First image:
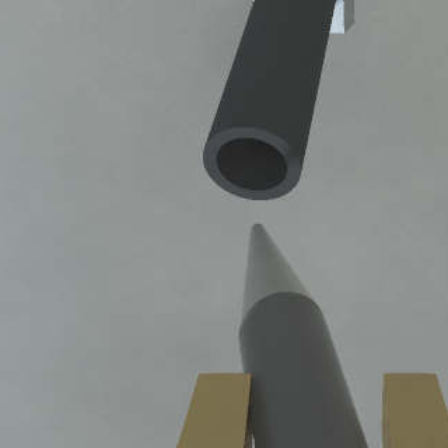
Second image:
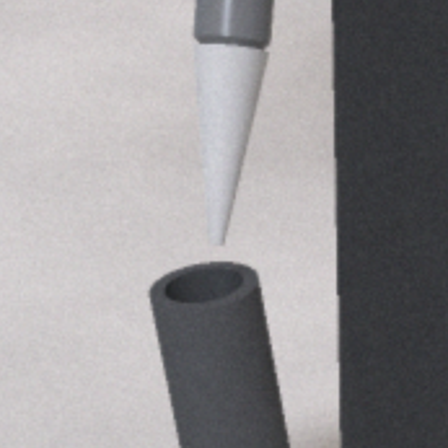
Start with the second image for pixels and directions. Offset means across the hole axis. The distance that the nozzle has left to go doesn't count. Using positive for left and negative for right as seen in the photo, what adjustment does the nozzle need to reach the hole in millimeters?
+2.3 mm

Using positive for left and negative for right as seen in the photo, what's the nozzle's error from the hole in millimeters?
-2.3 mm

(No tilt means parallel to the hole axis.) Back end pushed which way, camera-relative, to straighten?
Toward the camera.

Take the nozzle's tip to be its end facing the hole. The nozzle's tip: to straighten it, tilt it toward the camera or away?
Away, by 26°.

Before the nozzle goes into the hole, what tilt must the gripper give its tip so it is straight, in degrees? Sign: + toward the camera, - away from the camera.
-26°

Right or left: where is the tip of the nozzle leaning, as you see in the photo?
left

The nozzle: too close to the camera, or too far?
Too close
